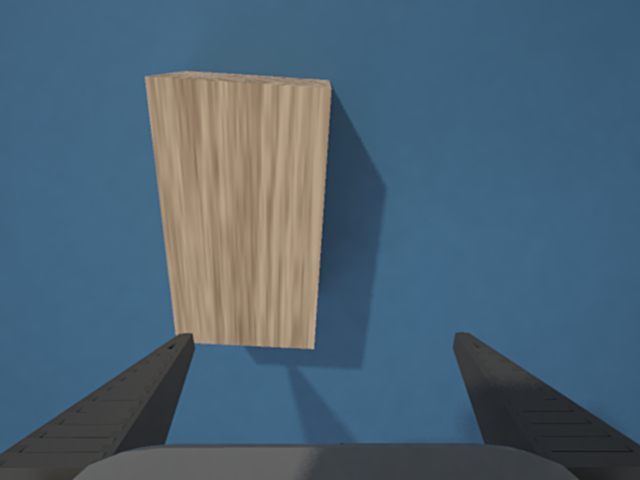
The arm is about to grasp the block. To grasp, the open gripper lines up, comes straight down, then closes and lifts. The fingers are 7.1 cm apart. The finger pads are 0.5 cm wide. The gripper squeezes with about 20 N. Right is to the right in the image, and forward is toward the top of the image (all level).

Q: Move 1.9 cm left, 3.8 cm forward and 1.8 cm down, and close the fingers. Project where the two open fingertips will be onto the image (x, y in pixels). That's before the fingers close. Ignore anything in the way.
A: (127, 188) and (385, 186)

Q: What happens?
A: It's held firmly, and lifts cleanly.
